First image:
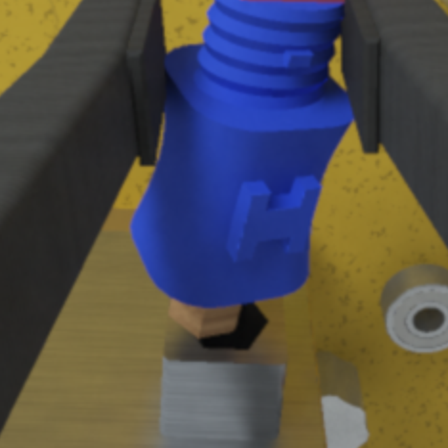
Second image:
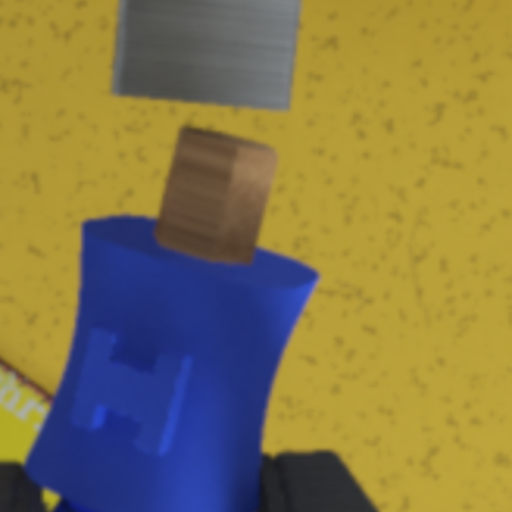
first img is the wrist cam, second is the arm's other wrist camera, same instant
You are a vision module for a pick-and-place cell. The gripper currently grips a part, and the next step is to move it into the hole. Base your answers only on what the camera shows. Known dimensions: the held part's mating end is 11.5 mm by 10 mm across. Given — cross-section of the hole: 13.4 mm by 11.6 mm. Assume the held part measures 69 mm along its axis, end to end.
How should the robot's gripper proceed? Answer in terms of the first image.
Tilt the part's back end 8 deg left, pivoting on its tip. Turn it 24 deg clockwise, as seen from its back end. Move the part 4 mm right and 2 mm to the far side. Then push it straight in.
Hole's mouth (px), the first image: (226, 319)
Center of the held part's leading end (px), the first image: (203, 310)
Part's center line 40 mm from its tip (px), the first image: (262, 76)
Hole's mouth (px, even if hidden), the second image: (197, 97)
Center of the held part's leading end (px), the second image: (229, 138)
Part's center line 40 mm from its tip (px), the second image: (141, 491)
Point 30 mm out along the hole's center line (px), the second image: (170, 369)
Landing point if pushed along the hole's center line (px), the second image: (233, 102)
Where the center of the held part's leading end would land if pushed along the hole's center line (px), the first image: (202, 330)
